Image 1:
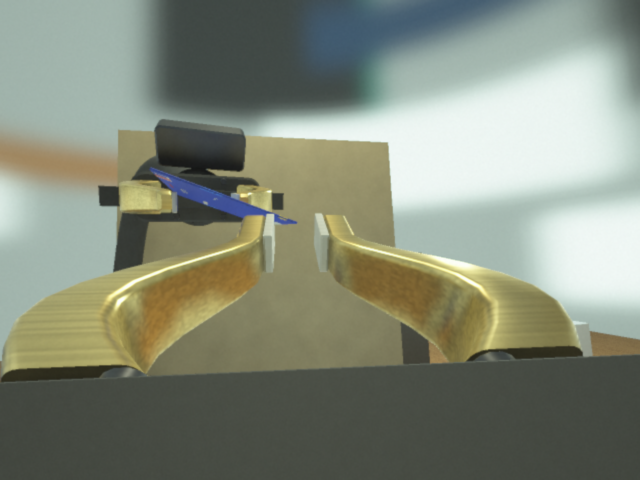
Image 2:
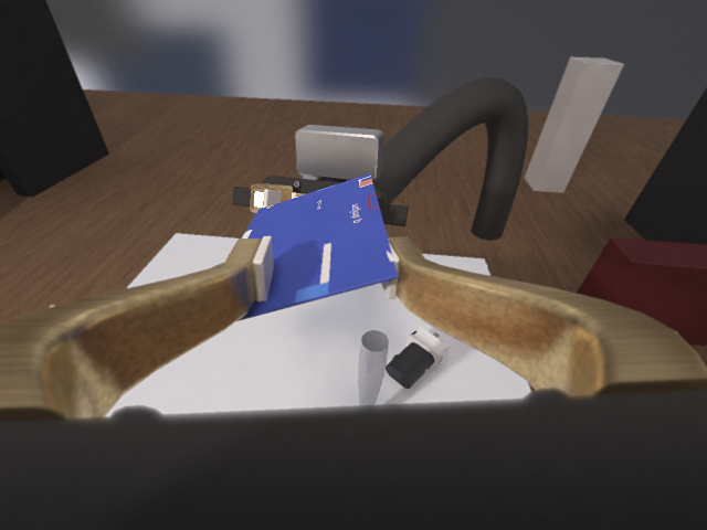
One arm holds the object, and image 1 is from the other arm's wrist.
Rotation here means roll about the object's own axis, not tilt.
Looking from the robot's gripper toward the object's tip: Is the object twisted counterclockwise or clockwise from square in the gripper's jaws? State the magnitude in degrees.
counterclockwise, 19°
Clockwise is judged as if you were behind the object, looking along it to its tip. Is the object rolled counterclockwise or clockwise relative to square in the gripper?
counterclockwise
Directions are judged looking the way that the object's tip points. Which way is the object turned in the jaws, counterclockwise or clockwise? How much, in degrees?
counterclockwise, 19°
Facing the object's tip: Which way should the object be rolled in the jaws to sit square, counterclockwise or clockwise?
counterclockwise
